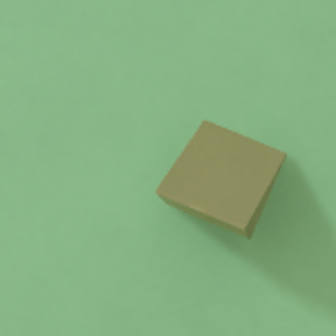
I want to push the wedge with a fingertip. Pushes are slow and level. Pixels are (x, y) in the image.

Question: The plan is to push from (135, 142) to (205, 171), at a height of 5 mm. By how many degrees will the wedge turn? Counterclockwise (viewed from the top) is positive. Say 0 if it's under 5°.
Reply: -21
